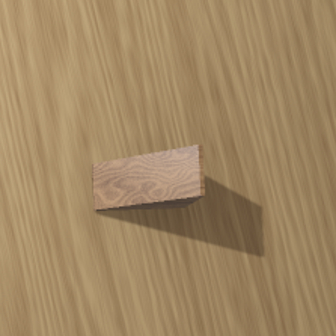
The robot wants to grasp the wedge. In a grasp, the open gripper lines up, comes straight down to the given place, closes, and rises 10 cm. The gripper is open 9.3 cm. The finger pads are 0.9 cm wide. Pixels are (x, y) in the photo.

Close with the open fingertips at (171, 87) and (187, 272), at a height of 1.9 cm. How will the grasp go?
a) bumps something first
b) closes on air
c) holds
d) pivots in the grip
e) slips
c
